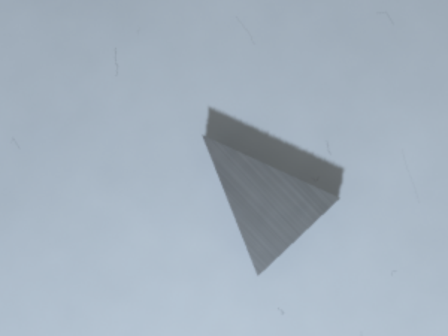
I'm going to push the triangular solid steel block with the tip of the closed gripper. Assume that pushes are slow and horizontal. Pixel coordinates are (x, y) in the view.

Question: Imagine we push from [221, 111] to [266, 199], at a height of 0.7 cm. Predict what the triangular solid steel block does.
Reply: It slides, and turns counterclockwise by about 15° (seen from above).
